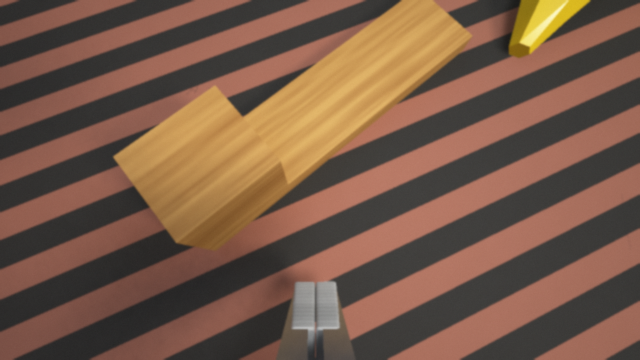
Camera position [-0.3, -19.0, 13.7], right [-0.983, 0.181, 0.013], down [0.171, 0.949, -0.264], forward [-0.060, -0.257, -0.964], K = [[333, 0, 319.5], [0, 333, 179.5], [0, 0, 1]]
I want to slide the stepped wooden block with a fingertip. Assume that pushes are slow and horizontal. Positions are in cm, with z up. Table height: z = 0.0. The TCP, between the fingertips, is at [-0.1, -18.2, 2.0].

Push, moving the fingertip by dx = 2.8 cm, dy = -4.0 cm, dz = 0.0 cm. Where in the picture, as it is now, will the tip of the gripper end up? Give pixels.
[217, 196]

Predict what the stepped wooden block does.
It slides, and turns clockwise by about 10° (seen from above).
